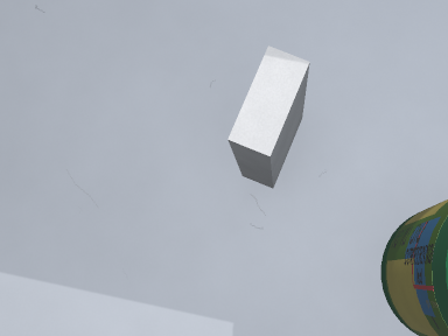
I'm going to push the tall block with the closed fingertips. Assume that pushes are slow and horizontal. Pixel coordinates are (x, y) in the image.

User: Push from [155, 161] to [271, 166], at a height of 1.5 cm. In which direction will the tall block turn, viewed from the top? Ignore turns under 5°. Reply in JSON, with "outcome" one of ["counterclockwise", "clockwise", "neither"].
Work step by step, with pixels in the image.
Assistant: In the image, it goes mostly right.
The center of mass is at [271, 127]. Projected to the push's height, it's at [272, 141].
The push's line passes below the center of mass.
Pushing right, below the center of mass, turns it counterclockwise.
Answer: {"outcome": "counterclockwise"}
